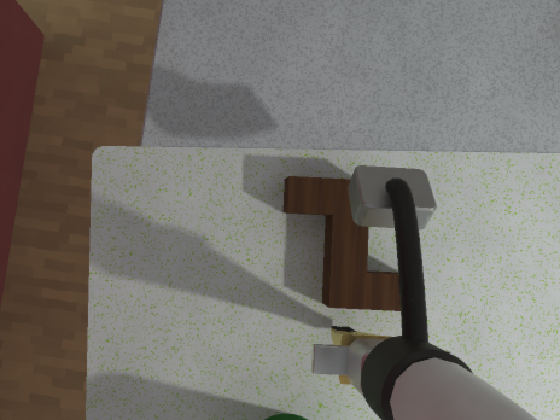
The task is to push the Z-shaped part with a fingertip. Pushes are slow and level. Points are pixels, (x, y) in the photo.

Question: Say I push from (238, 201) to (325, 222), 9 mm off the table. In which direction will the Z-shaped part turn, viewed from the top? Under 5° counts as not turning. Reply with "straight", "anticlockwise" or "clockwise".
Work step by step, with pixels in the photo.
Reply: In the photo, it goes mostly right.
The center of mass is at (345, 243).
The push's line passes above the center of mass.
Pushing right, above the center of mass, turns it clockwise.
Answer: clockwise
